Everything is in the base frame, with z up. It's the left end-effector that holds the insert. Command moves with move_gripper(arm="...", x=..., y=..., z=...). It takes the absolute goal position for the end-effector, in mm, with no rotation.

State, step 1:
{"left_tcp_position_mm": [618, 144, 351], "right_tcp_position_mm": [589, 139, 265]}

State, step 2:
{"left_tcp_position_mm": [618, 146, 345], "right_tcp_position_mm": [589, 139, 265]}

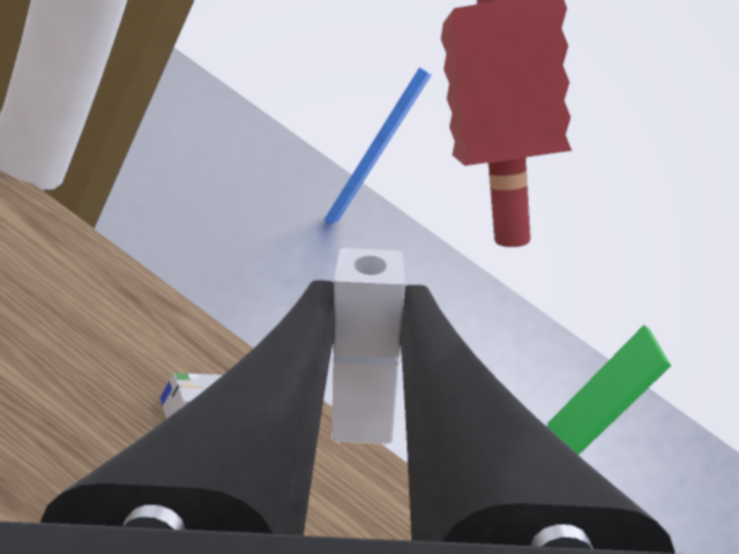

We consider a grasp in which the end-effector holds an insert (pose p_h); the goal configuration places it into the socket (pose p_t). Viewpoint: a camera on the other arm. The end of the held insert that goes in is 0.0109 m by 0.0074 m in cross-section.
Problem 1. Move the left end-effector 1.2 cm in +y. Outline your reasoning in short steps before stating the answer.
Now at [618, 146, 345]
Move by [0, 12, 0]
x: 618 + 0 = 618
y: 146 + 12 = 158
z: 345 + 0 = 345
So: move_gripper(arm="left", x=618, y=158, z=345)
